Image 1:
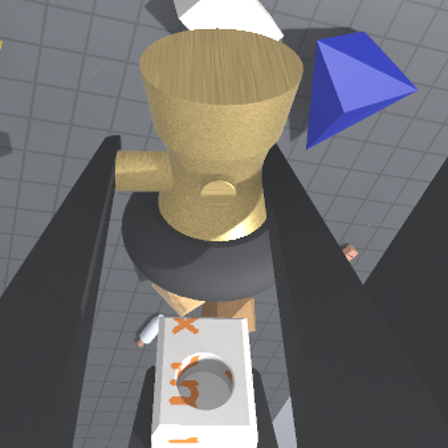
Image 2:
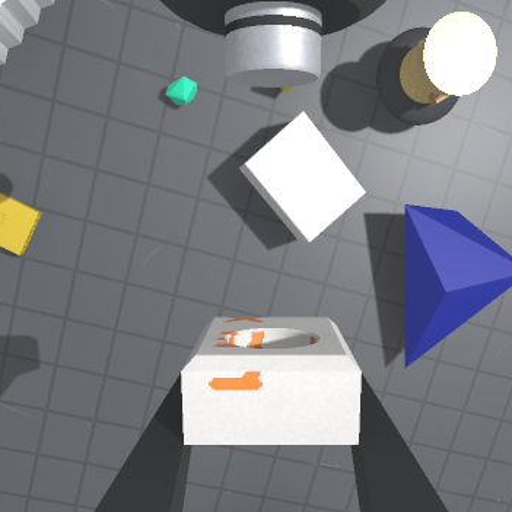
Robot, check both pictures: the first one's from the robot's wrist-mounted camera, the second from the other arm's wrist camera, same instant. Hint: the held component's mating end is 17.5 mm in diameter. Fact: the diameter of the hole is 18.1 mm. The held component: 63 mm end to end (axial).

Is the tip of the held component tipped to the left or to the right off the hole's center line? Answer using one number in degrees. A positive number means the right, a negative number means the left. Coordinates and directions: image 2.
0

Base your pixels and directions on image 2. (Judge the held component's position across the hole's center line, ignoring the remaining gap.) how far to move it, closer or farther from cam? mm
closer, 2.8 mm
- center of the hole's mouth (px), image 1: (204, 379)
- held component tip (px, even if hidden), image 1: (210, 269)
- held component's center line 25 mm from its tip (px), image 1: (213, 200)
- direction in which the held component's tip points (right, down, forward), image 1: [-0.01, 0.82, 0.57]
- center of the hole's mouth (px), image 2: (272, 337)
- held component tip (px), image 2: (273, 78)
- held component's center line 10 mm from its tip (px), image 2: (273, 19)
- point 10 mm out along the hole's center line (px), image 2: (272, 287)
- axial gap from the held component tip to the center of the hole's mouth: 48.5 mm
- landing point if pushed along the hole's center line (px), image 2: (273, 334)
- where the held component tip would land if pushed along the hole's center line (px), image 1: (205, 371)
